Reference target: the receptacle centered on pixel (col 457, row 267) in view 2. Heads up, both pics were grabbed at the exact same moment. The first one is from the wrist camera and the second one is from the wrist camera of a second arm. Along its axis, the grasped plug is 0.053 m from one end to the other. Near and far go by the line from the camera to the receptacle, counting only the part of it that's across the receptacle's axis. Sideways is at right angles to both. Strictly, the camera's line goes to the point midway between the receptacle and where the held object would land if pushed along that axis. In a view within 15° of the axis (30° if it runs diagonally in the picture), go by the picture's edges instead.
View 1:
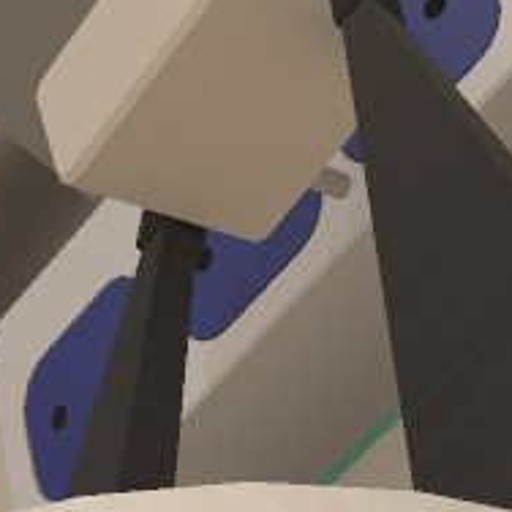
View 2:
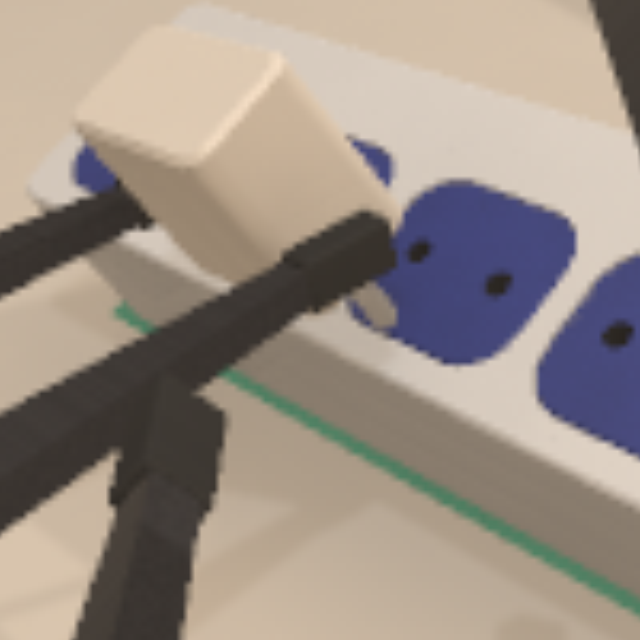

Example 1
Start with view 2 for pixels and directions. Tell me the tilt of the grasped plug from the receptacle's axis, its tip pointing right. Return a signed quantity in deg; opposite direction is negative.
1
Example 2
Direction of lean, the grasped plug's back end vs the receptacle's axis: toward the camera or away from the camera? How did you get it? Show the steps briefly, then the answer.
If it were straight, the grasped plug would be seen about 49° from end-on
It's seen about 53° from end-on
Its back end leans 53 - 49 = 4° away from the camera, so its tip points toward the camera
So: Away
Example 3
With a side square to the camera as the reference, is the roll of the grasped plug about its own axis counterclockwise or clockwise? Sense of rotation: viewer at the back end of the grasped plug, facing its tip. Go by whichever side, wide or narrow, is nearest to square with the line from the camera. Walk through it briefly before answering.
Across its tip, its midline runs from (344, 315) to (360, 295)
Square to the camera, that would run from (342, 313) to (362, 296)
So it's rolled about 17° counterclockwise
So: Counterclockwise
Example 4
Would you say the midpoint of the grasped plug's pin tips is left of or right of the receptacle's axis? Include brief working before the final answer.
Tip at (352, 305), receptacle at (457, 267)
Gap along the axis ≈ 2.0 mm
Pushed straight in, it lands at (358, 312)
Its miss has a component of 106.4 px left
Scale that way ≈ 6.14 px/mm
Offset = 106.4 / 6.14 = 17.3 mm
So: Left
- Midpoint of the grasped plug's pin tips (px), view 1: (378, 145)
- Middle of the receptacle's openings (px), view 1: (398, 46)
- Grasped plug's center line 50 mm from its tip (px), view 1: (132, 47)
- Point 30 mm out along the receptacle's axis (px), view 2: (371, 149)
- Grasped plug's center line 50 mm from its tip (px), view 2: (181, 101)
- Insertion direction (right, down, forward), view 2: [0.47, 0.71, 0.53]
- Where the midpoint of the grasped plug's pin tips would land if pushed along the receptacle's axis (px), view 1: (386, 149)
